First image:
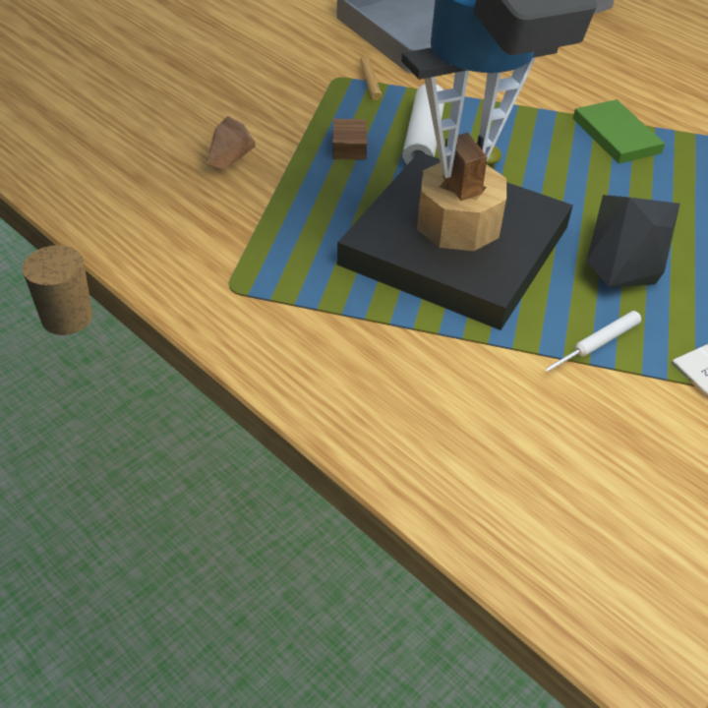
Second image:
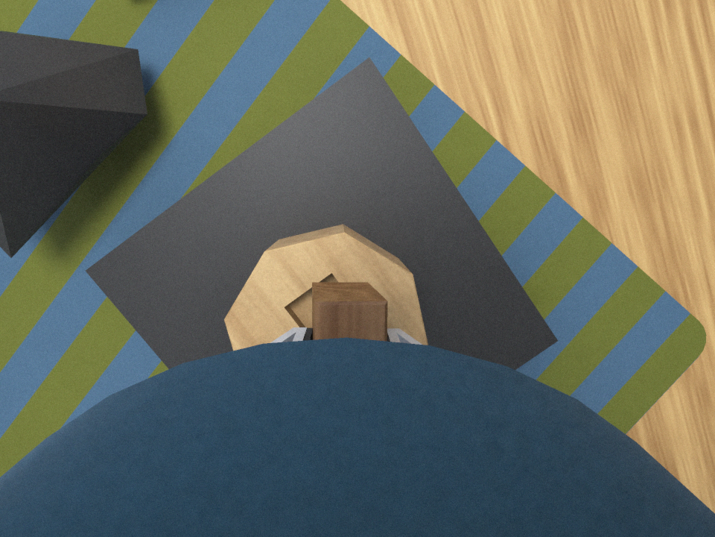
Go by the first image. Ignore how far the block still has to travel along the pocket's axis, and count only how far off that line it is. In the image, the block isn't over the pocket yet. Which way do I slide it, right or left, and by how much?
Right, 0.6 mm
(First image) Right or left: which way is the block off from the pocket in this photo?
It's off to the left.
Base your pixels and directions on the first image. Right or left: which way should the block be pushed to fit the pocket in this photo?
It should be pushed to the right.
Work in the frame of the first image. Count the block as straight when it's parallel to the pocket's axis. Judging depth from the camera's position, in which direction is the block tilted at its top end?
Toward the camera's position
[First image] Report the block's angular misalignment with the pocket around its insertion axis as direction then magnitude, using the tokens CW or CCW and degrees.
CW 37
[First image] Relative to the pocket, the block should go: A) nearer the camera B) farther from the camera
B
